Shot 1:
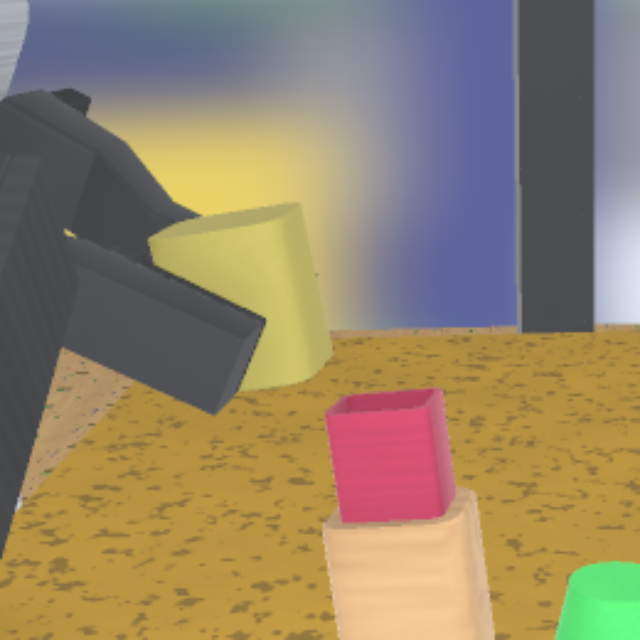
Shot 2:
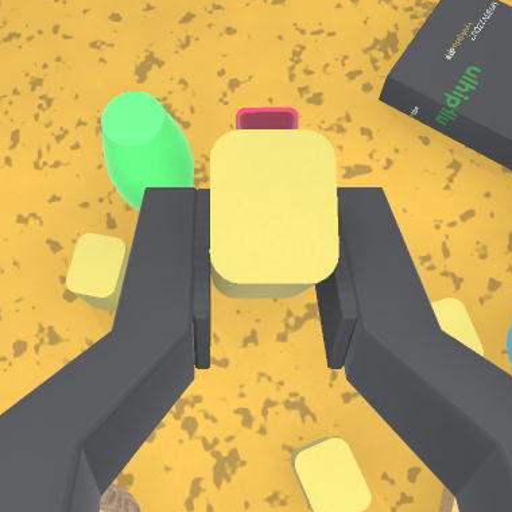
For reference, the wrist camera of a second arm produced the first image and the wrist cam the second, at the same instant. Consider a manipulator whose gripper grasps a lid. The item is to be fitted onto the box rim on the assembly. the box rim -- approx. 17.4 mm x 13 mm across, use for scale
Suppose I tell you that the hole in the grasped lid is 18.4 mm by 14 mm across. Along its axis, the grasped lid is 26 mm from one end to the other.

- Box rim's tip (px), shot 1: [384, 401]
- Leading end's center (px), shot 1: [261, 374]
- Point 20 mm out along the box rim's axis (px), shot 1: [366, 280]
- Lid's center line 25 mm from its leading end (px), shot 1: [227, 228]
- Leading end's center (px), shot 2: [259, 238]
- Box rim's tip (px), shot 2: [266, 146]
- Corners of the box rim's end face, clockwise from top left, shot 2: [235, 107], [298, 107], [298, 187], [234, 187]
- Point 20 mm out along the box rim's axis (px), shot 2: [268, 101]
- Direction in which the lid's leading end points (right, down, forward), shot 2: [0.00, 0.15, 0.99]
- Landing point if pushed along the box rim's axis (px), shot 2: [259, 245]
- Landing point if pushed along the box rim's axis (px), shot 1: [266, 408]

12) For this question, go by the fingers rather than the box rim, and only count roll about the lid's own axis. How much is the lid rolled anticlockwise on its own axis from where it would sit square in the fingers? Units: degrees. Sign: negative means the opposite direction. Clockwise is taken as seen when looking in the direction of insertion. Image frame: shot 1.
0.0

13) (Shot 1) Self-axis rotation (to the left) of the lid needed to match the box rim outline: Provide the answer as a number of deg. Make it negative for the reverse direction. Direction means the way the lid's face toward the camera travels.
1.2

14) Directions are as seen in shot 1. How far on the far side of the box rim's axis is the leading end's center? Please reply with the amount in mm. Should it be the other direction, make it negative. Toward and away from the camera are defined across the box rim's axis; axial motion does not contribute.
8.2

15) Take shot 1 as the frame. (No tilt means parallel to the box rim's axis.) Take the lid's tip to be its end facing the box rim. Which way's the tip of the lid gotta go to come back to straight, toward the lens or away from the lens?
Toward

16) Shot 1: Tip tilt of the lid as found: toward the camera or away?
As found, the tip is tilted 3.2° away from the camera.

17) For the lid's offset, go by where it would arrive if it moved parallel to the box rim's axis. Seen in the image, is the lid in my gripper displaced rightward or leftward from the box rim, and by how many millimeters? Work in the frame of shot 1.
Leftward, 19.1 mm

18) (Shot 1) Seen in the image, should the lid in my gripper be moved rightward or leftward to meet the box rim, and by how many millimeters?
Rightward, 19.1 mm

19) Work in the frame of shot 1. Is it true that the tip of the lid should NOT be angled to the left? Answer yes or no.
no

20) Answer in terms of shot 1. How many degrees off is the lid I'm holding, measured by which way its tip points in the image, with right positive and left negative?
3.5°
